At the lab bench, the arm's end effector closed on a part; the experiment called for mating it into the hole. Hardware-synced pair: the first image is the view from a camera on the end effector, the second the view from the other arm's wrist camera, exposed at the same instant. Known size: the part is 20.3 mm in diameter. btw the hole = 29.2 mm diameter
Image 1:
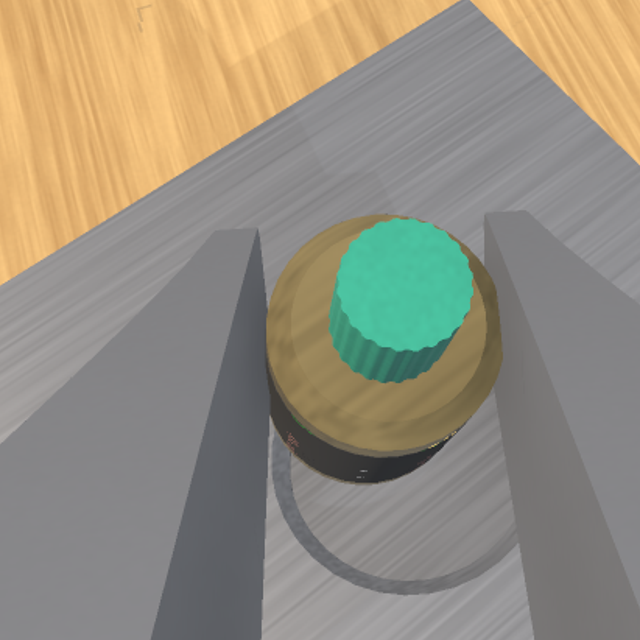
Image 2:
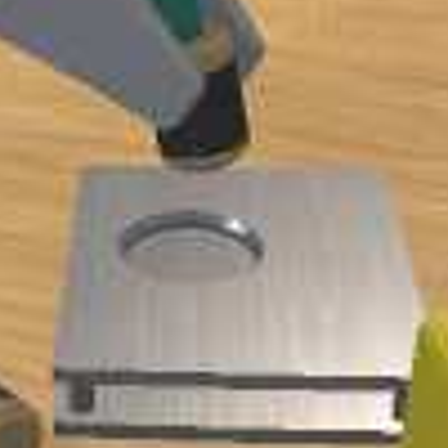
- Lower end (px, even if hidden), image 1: [363, 387]
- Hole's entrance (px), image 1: [410, 450]
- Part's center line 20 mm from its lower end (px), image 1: [380, 345]
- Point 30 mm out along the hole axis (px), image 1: [409, 354]
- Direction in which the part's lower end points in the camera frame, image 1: [-0.15, 0.37, 0.92]
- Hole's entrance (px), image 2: [191, 245]
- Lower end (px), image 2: [207, 155]
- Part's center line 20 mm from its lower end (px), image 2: [190, 72]
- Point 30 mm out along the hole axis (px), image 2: [194, 124]
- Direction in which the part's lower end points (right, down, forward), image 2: [0.27, 0.85, 0.44]
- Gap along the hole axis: 21 mm
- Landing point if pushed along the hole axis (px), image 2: [204, 238]
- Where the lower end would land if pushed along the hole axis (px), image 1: [369, 450]
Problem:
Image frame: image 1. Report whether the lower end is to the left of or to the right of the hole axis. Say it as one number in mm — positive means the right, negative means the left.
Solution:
-5
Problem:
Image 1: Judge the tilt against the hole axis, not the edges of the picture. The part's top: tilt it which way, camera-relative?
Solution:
Away from the camera.
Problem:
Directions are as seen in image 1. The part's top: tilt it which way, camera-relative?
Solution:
Away from the camera.
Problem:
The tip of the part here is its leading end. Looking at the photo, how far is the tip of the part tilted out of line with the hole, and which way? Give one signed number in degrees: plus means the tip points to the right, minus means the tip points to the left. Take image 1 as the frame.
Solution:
-6.0°
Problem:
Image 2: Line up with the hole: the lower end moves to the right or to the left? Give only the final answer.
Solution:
Left
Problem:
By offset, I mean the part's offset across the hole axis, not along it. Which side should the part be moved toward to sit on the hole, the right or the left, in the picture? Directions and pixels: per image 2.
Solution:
left
